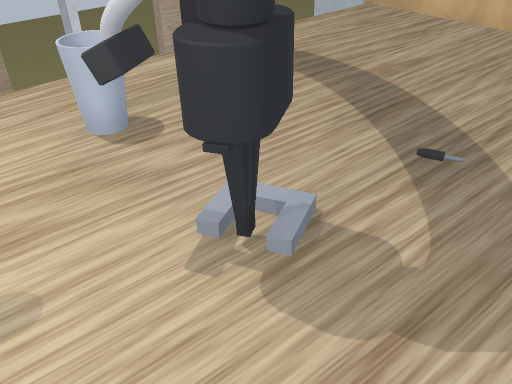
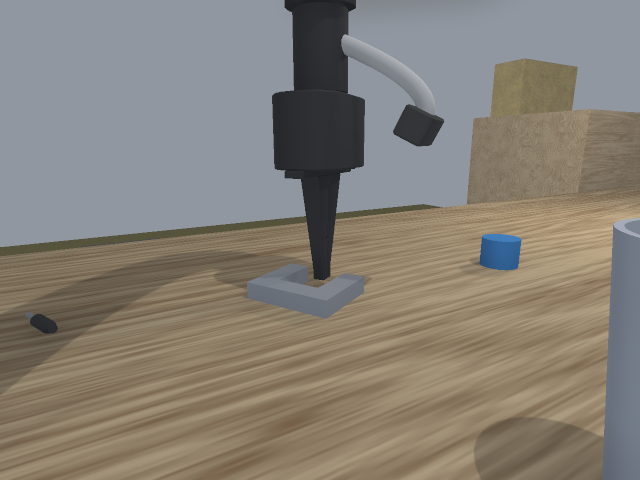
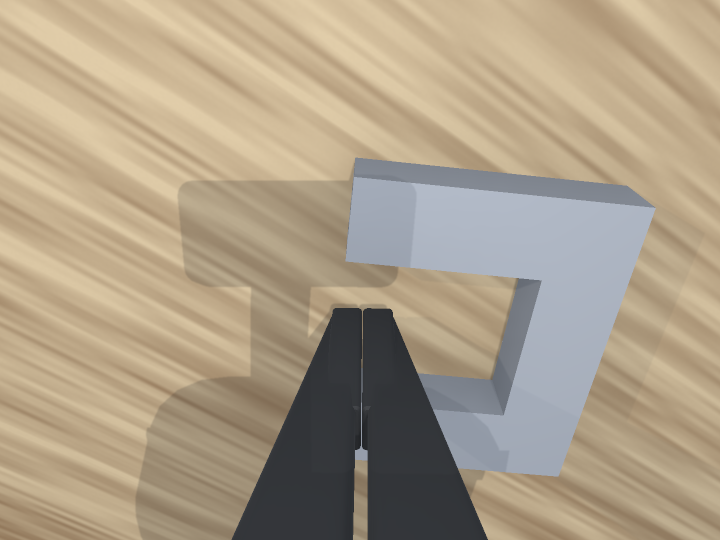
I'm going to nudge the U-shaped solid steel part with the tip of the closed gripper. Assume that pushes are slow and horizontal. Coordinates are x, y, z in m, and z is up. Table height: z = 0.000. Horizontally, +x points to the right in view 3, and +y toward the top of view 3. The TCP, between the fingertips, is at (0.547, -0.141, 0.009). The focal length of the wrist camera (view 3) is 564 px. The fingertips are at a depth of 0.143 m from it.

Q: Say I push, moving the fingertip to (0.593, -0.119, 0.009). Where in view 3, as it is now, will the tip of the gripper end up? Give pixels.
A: (557, 252)

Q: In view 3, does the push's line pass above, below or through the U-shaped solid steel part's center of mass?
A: Above it

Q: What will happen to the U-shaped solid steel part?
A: It slides, and turns clockwise by about 15° (seen from above).
